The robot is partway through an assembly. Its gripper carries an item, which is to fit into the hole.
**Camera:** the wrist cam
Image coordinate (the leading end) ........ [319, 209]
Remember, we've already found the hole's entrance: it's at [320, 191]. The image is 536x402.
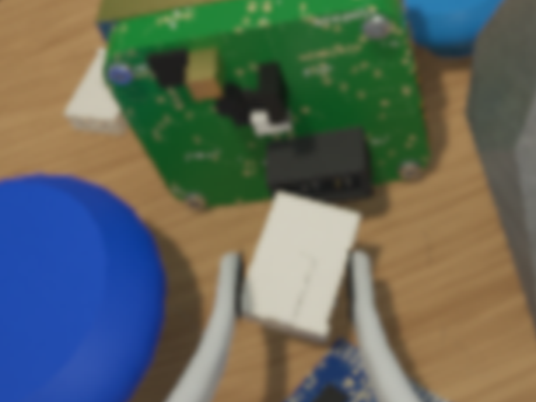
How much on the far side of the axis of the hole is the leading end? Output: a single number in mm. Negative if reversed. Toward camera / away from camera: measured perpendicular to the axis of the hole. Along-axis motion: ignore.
-1.9

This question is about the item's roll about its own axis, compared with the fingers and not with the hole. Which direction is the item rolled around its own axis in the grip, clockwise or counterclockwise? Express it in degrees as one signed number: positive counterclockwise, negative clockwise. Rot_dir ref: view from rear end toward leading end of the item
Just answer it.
2

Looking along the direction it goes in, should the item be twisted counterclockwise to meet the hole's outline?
Yes.

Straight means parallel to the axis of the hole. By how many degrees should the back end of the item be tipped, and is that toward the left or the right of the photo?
18°, toward the right.

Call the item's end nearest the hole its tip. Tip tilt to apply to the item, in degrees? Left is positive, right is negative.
+18°

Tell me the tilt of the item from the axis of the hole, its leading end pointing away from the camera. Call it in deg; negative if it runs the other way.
-12

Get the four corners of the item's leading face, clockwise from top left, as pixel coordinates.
[278, 192], [360, 213], [359, 226], [280, 205]

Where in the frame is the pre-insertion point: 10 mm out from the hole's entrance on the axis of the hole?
[321, 228]

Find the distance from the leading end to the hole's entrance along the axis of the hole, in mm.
6.3 mm

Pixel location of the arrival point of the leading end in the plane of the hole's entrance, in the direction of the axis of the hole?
[318, 186]
